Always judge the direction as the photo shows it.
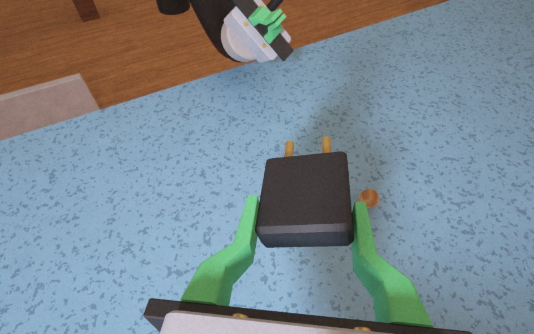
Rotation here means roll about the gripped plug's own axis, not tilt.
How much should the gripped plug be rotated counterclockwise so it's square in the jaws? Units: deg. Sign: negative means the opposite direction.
-11

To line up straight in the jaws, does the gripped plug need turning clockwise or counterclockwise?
Clockwise
